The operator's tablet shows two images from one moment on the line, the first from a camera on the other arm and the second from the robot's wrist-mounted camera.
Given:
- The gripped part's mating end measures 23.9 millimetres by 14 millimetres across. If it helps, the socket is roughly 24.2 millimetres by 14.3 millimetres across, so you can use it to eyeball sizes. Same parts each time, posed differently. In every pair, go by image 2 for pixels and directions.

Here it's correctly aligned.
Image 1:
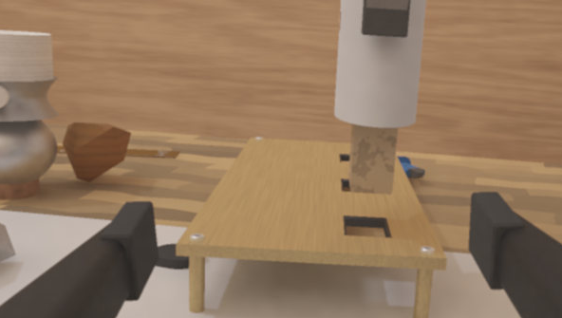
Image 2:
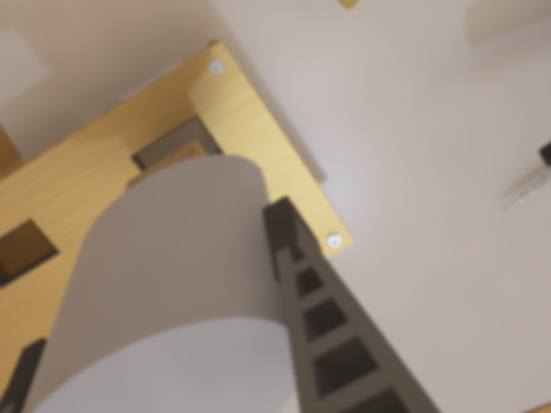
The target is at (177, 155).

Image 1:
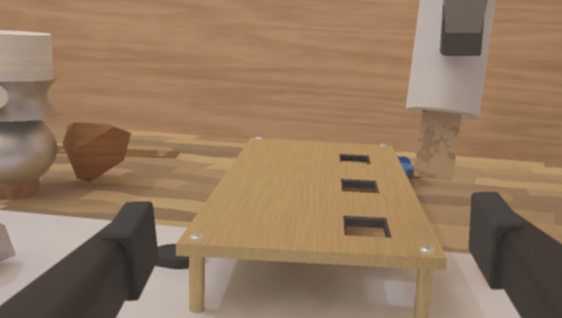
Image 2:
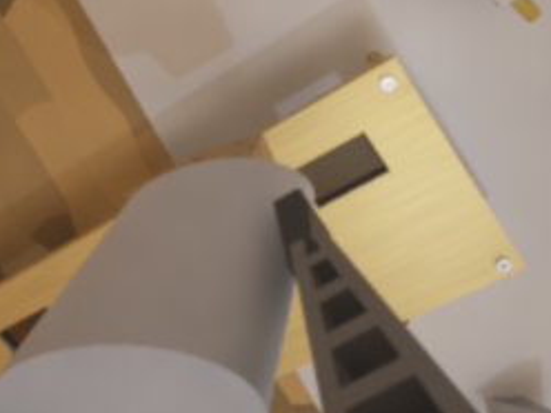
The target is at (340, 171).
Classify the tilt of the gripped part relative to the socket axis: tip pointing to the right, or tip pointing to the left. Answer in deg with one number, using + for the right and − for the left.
10
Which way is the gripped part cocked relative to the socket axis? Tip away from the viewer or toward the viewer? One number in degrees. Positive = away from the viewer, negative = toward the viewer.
-2
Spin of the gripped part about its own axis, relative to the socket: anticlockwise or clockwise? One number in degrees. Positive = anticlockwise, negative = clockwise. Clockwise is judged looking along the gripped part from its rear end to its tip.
-10
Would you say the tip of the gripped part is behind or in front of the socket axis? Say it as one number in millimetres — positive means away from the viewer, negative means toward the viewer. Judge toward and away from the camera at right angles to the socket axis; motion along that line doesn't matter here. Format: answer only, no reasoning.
-11.1
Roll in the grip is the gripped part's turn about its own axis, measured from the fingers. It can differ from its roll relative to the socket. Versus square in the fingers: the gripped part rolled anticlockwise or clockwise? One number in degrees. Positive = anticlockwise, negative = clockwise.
-9
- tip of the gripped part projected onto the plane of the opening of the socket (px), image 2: (239, 141)
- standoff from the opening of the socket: 14.4 mm

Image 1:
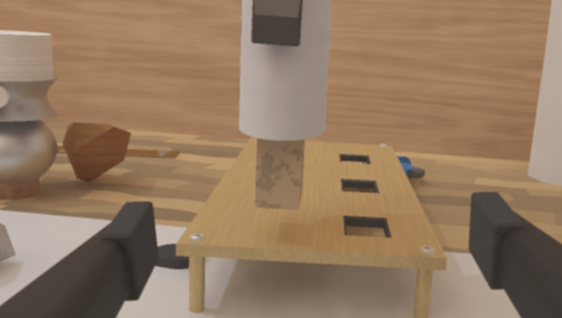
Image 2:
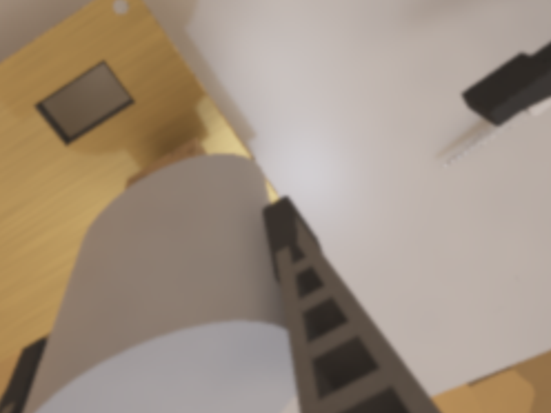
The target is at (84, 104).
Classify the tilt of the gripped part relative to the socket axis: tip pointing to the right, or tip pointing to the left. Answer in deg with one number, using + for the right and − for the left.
0
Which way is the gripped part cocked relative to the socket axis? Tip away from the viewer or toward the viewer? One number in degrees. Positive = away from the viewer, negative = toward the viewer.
0
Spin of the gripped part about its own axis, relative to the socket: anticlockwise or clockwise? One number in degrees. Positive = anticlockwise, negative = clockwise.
0
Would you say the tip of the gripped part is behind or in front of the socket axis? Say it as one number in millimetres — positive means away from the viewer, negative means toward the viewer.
9.7
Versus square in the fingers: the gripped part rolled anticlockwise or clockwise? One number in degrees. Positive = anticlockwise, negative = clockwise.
0
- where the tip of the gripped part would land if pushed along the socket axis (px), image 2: (176, 158)
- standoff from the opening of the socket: 10.8 mm

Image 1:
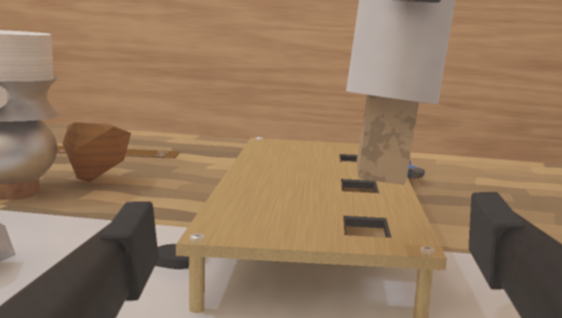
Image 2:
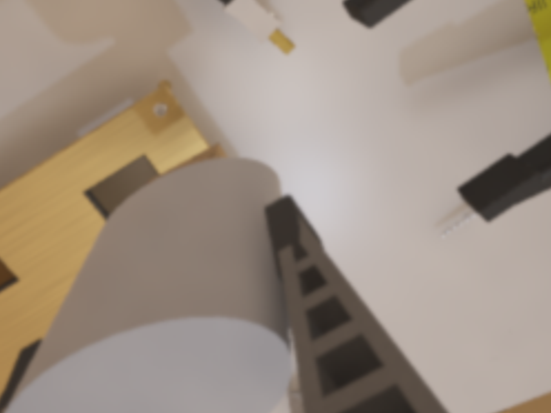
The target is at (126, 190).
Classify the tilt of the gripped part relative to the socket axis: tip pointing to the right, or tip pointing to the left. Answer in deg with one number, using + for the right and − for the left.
7
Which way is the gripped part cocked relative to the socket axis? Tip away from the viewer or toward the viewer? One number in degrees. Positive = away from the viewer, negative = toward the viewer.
0
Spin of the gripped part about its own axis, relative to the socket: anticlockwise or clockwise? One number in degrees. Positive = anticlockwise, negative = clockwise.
-1
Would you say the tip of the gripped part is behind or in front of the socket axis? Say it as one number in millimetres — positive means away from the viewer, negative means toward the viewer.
-20.3
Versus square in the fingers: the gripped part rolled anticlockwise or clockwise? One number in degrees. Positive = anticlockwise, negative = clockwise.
-1
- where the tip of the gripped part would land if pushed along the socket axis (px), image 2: (197, 144)
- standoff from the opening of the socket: 24.0 mm

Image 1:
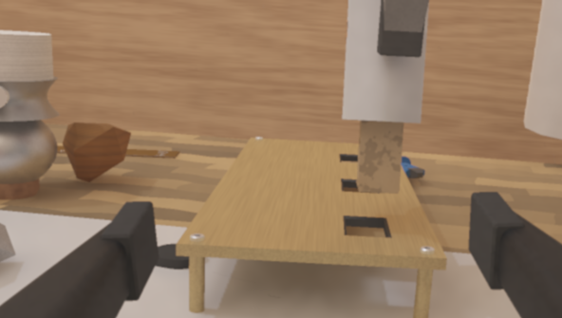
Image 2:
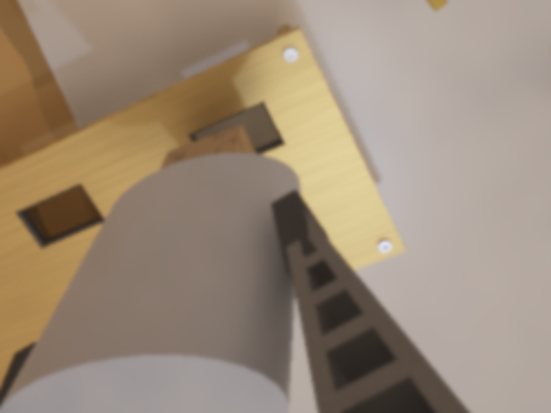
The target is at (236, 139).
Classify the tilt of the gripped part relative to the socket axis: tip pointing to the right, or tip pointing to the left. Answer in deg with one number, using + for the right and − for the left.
6
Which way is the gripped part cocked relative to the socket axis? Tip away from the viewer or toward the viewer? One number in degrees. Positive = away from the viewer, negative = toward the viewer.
-4
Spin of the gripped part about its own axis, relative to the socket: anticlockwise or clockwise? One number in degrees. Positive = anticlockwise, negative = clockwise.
-1
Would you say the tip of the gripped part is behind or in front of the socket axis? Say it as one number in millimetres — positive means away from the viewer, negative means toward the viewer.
0.0
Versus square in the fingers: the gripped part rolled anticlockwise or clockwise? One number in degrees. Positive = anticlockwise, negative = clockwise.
-7
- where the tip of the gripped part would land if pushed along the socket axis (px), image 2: (217, 138)
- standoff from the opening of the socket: 12.2 mm

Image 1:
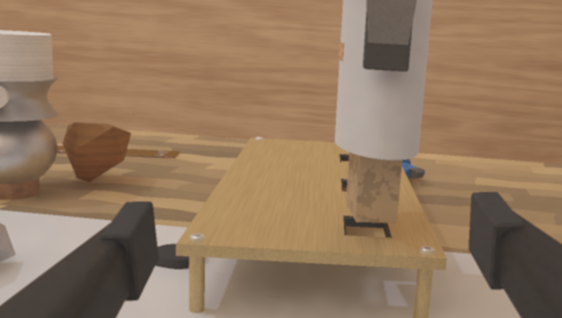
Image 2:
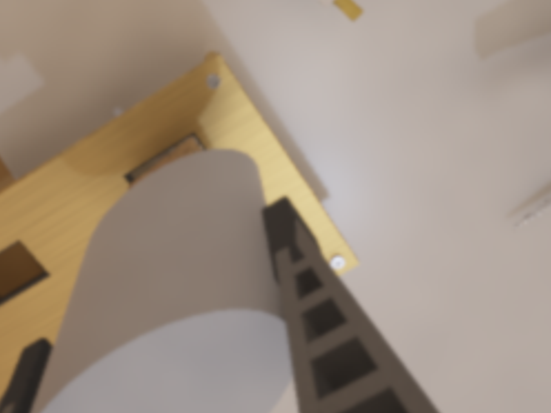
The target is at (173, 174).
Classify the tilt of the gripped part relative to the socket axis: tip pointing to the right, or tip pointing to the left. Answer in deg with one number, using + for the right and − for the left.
0
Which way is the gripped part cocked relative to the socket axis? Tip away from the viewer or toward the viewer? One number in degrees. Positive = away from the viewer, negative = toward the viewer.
0
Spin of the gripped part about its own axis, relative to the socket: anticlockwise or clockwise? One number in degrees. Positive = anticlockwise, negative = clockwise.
6
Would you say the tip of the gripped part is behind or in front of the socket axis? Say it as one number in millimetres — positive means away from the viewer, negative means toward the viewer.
-1.9
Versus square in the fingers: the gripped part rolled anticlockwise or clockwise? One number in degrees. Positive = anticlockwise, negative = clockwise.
6
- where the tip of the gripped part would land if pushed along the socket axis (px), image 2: (176, 168)
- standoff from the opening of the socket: 5.1 mm
